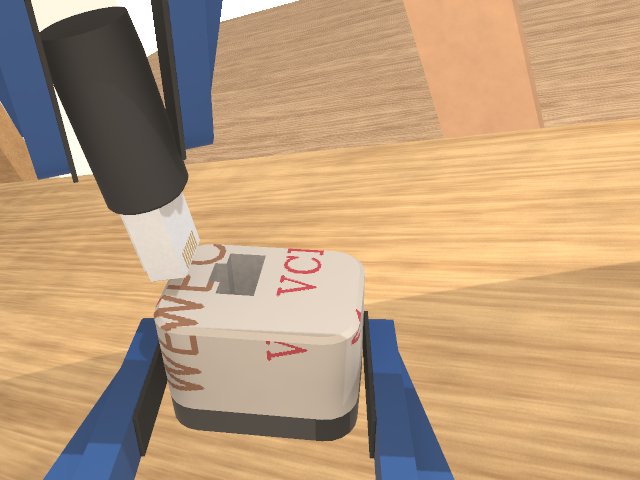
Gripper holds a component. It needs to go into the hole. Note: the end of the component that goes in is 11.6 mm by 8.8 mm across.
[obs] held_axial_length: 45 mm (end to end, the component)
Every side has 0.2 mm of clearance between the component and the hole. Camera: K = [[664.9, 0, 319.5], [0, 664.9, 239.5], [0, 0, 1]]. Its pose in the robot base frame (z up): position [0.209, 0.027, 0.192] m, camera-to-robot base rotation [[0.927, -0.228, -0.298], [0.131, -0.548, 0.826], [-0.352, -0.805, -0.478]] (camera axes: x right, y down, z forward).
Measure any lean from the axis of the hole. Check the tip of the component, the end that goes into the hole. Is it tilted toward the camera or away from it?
Toward the camera

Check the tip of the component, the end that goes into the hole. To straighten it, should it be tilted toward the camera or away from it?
Away from it

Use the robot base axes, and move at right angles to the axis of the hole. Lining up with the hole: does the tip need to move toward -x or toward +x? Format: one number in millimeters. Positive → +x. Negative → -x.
10.9

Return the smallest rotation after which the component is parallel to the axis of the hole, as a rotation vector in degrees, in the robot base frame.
[1, 11, 0]

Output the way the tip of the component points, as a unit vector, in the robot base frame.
[-0.17, 0.03, -0.99]

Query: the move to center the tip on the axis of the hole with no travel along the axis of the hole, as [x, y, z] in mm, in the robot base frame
[10.9, 1.8, -3.9]
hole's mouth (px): (241, 273)
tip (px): (176, 261)
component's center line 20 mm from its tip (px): (139, 166)
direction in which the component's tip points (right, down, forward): [0.20, 0.81, 0.55]
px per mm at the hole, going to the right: 5.3
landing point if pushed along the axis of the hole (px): (179, 275)
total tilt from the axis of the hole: 11°
